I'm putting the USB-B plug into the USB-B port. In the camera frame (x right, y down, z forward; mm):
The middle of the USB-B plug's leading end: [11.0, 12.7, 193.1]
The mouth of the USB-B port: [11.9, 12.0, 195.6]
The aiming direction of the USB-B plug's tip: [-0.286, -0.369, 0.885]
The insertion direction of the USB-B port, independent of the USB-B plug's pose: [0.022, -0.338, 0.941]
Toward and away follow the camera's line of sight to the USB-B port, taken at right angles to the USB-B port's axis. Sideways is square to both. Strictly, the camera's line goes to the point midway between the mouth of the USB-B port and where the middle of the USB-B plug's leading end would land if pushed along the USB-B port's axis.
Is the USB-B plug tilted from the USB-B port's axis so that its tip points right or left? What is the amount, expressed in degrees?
left, 17.5°
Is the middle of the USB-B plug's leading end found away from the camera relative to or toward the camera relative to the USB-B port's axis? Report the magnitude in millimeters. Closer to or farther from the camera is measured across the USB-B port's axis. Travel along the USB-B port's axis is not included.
0 mm
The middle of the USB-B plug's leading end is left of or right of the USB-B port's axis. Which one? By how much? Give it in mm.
left, 1 mm
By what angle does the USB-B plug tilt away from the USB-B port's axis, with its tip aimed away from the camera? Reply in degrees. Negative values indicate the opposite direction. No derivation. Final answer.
-4.6
